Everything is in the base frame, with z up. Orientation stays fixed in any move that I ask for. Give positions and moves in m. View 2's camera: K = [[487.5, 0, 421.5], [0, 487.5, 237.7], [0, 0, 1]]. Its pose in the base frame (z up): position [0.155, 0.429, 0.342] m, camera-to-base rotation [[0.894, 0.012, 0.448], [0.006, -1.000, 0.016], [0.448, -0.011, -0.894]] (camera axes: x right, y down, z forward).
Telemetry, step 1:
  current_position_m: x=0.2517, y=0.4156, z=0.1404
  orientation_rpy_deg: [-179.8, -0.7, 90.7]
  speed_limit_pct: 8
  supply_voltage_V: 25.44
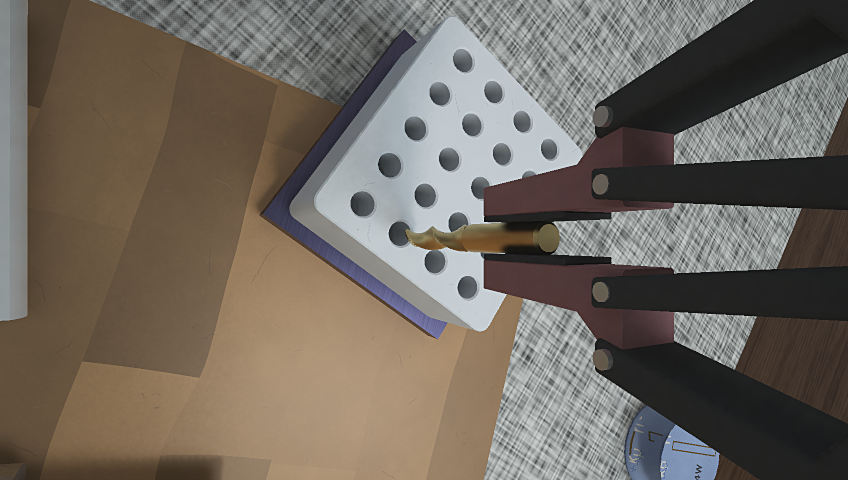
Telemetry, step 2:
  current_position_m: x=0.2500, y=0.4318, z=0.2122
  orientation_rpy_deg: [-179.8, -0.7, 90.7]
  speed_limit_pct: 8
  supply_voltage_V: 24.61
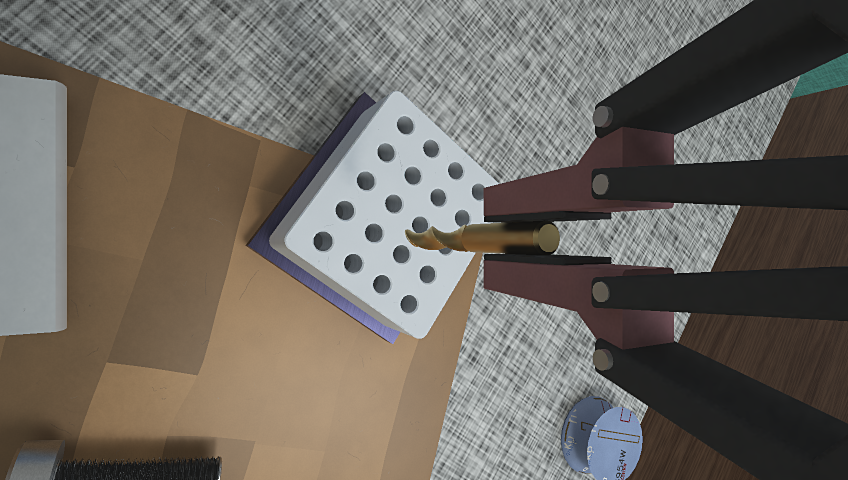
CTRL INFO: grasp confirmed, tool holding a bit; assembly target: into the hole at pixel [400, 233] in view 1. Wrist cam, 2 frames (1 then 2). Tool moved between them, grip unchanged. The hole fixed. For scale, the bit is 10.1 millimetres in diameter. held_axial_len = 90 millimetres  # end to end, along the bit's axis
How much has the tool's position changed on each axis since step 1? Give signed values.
x=-0.0017, y=0.0162, z=0.0718

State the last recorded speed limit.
8%
